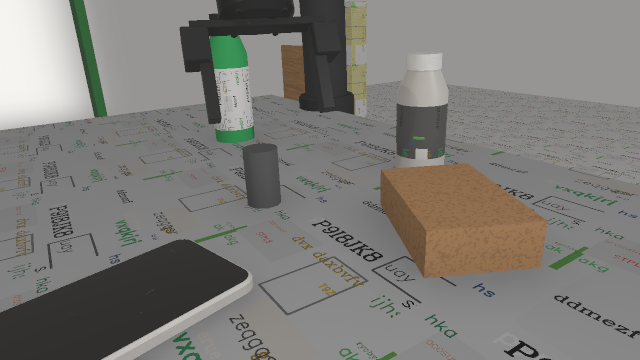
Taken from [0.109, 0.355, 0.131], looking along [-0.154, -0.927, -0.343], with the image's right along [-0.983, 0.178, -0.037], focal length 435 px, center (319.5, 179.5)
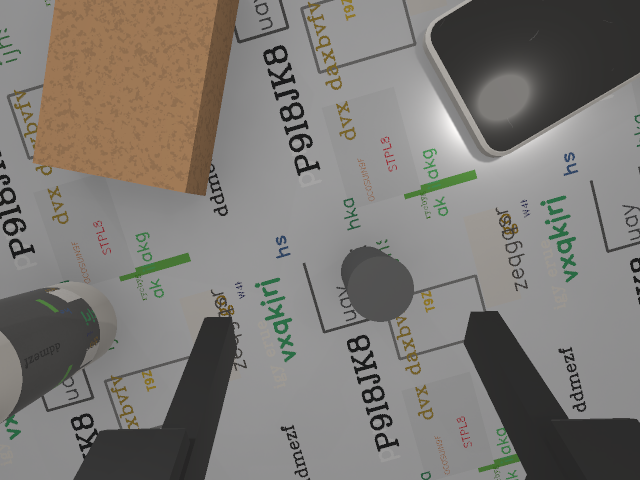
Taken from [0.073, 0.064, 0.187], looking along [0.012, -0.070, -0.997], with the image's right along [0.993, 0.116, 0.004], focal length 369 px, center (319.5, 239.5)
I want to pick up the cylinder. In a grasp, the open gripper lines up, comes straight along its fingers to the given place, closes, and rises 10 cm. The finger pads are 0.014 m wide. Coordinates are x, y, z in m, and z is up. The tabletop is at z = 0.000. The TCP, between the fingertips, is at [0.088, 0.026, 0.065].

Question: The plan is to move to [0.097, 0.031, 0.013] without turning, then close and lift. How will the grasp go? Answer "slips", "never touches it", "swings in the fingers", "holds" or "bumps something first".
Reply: holds

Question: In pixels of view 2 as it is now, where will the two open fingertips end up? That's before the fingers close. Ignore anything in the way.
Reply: [279, 289] and [442, 285]

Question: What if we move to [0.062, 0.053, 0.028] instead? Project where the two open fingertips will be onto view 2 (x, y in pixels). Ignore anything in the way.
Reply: [199, 236] and [380, 232]

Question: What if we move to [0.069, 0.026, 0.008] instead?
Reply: [221, 289] and [379, 286]

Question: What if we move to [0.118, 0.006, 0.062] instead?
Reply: [315, 395] and [538, 390]

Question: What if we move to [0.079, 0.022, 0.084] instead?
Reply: [187, 361] and [459, 355]
